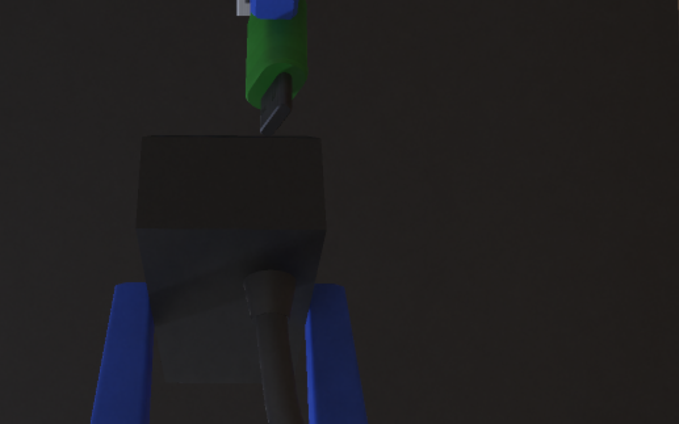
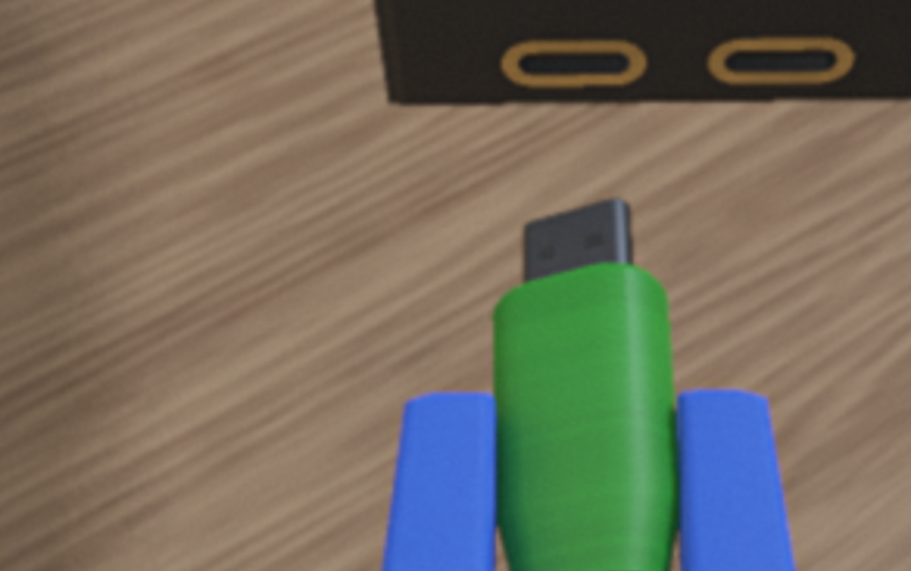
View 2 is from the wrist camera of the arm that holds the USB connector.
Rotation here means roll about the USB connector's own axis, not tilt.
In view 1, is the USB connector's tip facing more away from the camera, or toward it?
toward
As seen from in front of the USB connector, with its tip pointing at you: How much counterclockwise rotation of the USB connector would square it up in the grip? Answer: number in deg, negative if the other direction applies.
23
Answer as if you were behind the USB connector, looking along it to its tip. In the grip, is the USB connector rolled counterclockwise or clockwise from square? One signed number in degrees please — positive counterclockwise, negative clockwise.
23
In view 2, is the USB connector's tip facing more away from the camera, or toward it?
away
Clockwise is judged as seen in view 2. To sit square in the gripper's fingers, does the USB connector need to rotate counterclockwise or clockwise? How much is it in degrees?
23° clockwise
